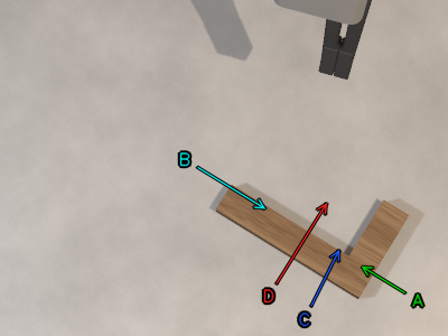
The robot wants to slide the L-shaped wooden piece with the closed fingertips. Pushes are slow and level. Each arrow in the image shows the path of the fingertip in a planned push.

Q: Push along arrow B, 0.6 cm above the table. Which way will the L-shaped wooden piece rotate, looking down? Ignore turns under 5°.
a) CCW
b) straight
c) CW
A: b
